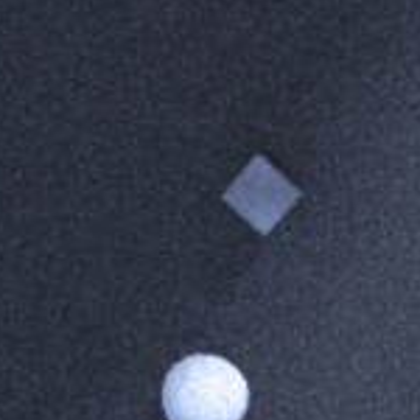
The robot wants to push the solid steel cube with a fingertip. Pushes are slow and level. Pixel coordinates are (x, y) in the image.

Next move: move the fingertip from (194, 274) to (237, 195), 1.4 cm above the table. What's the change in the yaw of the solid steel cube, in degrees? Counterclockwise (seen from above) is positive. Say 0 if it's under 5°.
-14
